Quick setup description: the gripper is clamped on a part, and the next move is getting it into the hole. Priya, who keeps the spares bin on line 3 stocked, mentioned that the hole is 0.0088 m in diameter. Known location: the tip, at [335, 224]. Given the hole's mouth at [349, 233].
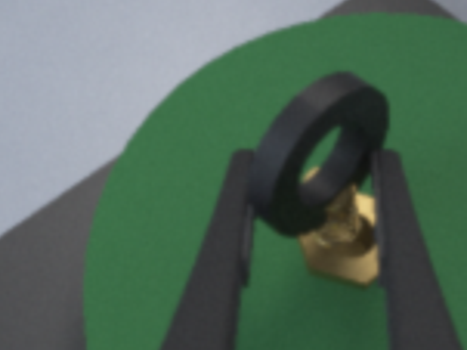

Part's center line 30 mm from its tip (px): [309, 106]
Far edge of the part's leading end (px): [341, 203]
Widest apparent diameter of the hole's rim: 57 px
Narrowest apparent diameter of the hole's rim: 48 px
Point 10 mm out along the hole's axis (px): [359, 198]
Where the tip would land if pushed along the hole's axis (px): [333, 232]

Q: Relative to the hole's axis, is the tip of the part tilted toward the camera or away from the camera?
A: Away

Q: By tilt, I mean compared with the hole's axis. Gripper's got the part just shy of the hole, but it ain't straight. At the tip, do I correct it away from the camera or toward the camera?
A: Toward

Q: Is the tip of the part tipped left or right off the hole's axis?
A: Right

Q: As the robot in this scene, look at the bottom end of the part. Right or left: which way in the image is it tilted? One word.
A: right

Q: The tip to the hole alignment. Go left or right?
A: Right

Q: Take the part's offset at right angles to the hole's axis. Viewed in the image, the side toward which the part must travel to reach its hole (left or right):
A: Right
